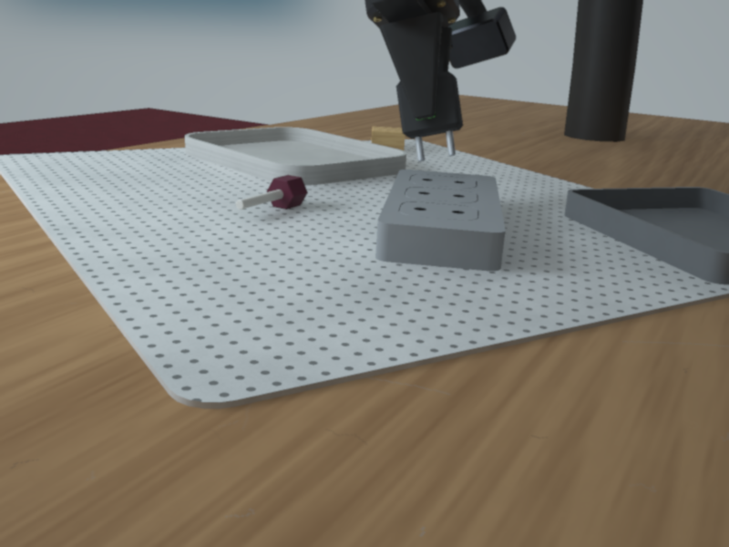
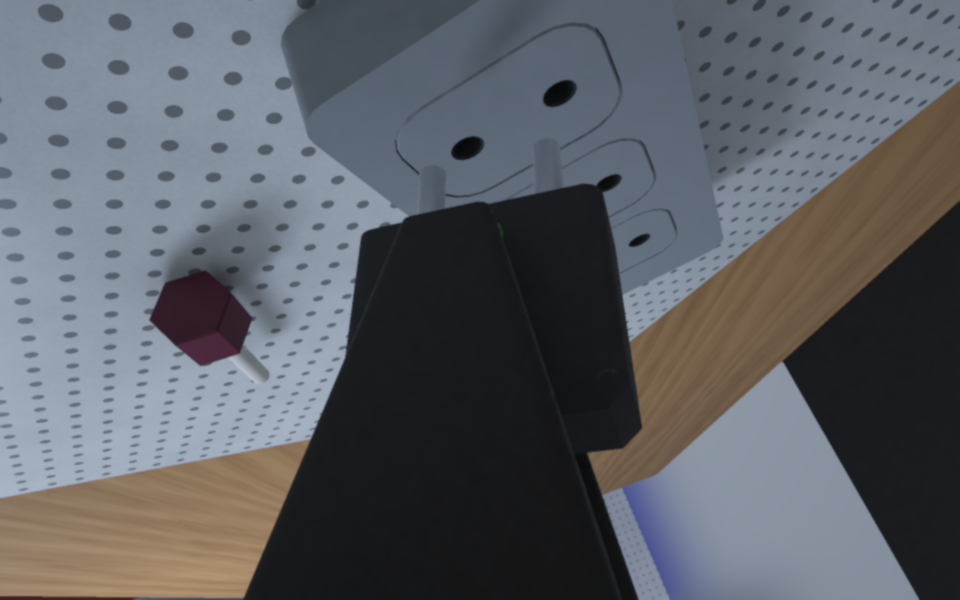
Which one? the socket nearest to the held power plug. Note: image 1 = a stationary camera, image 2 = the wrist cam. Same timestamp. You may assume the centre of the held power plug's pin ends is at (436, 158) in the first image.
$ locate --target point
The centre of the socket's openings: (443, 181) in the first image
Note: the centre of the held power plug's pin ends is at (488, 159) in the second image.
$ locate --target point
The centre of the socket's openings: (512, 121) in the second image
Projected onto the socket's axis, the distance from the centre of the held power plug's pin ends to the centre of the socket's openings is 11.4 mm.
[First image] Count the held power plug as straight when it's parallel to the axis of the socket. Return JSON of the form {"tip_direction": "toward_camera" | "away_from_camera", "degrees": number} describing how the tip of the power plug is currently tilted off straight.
{"tip_direction": "toward_camera", "degrees": 17.4}
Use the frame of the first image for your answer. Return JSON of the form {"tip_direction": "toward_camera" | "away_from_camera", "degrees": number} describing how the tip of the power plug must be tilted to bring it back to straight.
{"tip_direction": "away_from_camera", "degrees": 17.4}
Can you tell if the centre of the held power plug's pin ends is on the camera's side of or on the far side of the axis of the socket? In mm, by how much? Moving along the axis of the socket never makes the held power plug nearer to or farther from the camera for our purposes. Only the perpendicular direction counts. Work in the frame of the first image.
10.1 mm to the far side
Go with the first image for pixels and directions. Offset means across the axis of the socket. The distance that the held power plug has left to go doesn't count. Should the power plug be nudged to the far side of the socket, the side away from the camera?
No
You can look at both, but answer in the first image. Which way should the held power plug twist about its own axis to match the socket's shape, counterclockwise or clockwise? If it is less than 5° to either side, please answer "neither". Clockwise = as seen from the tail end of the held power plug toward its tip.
Counterclockwise
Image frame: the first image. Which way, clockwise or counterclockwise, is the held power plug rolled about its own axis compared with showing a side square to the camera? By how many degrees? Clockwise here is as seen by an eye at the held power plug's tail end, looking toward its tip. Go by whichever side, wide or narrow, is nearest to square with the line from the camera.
10.4° clockwise
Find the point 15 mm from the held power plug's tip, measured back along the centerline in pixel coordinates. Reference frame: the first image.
(433, 133)
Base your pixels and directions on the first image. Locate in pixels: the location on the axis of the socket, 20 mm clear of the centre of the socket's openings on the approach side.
(446, 147)
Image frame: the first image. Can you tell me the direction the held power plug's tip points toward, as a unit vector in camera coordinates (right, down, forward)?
[0.14, 0.99, 0.00]
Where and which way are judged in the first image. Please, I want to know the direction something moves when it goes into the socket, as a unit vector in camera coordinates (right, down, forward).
[-0.06, 0.95, 0.32]
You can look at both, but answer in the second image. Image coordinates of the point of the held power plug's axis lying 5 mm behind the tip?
(488, 182)
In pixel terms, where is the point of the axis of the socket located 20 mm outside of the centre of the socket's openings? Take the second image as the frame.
(554, 210)
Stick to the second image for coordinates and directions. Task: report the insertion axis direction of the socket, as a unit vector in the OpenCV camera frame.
[-0.33, -0.85, 0.40]
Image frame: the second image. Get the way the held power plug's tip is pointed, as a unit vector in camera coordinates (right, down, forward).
[0.00, -0.82, 0.57]
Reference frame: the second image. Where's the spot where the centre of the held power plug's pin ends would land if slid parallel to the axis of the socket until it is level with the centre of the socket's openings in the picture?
(465, 107)
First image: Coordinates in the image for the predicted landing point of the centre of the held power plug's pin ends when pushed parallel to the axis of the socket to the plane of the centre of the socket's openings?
(435, 177)
